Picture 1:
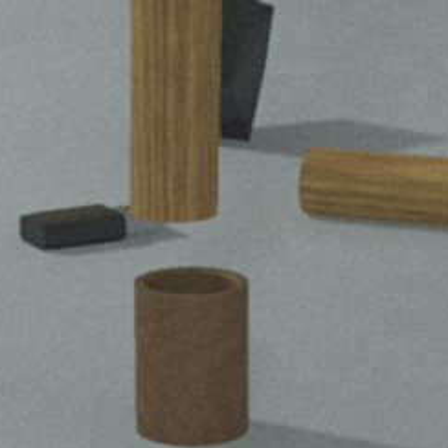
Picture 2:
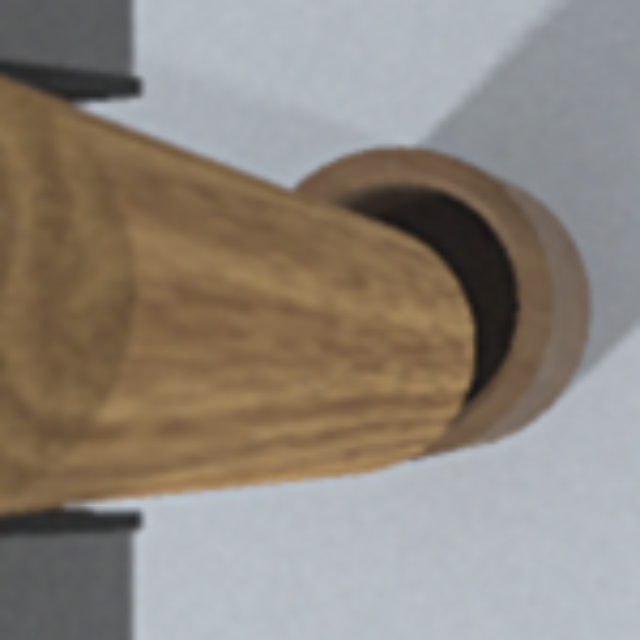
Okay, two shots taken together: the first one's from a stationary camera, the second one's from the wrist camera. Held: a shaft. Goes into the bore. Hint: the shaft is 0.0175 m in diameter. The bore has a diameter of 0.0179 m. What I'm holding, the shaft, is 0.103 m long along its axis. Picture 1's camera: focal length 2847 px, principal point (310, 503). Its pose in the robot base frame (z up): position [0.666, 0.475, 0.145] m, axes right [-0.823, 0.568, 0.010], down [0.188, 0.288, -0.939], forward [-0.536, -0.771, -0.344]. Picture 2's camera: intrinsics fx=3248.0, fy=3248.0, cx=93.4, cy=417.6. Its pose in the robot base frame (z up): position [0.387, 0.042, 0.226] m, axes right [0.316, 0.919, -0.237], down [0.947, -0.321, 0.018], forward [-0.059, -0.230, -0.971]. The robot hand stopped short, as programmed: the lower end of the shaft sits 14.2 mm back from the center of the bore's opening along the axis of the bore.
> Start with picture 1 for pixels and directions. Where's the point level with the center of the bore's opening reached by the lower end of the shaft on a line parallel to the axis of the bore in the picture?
(174, 281)
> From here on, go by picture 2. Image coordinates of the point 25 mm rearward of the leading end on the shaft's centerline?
(281, 339)
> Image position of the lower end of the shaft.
(347, 347)
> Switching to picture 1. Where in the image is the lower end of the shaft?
(173, 211)
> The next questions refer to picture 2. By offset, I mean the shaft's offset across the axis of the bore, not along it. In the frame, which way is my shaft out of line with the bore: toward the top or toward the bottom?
bottom
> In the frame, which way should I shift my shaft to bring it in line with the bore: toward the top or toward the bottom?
top
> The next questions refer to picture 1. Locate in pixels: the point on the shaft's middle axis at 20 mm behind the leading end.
(174, 112)
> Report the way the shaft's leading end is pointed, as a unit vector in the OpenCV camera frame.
[-0.03, 0.94, 0.34]
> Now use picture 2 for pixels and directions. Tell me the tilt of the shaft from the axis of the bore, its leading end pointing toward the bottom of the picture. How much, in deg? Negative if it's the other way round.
1
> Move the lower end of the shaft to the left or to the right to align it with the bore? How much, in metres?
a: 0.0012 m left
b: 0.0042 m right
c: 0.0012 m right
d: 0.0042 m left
c
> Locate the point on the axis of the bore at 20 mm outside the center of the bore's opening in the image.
(351, 299)
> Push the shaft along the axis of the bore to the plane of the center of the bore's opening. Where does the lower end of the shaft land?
(378, 348)
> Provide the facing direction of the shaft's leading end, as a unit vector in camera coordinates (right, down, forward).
[0.24, 0.00, 0.97]
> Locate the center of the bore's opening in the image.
(395, 303)
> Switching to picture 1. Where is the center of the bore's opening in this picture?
(191, 281)
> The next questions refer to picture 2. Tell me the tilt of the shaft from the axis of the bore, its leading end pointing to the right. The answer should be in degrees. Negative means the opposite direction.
0
